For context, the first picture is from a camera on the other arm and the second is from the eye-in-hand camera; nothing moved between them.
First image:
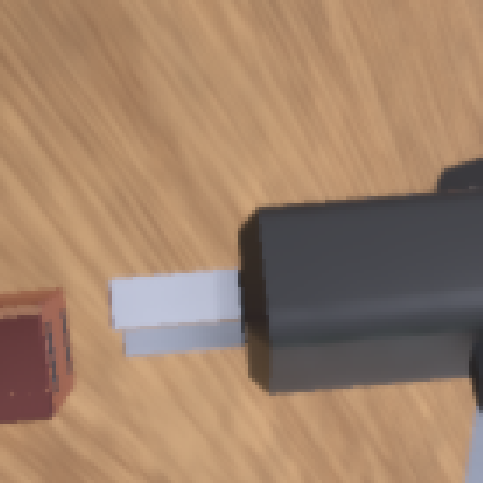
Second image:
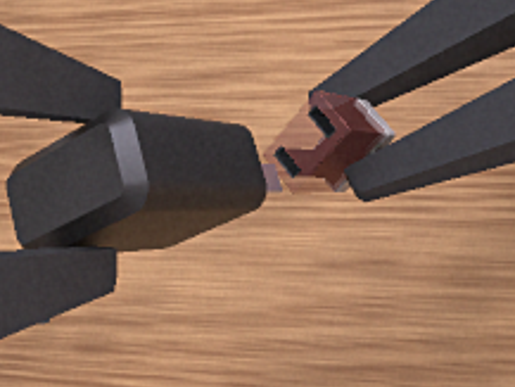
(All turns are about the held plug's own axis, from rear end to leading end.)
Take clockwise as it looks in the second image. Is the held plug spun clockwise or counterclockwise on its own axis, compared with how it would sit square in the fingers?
Counterclockwise
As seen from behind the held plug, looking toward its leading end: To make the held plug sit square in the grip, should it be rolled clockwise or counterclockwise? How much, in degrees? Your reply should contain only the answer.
21° clockwise
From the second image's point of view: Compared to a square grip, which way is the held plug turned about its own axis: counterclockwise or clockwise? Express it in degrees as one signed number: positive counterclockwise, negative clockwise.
+21
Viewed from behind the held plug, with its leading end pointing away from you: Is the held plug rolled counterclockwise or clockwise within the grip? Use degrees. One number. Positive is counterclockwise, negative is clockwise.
+21
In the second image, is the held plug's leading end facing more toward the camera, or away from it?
Away
